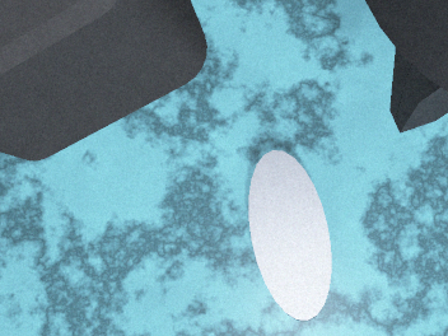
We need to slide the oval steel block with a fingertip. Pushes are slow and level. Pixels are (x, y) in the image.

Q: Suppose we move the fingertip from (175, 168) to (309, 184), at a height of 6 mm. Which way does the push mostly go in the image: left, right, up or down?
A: right

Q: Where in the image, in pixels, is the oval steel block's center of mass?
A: (290, 236)

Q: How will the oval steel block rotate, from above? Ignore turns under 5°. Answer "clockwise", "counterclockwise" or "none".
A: clockwise
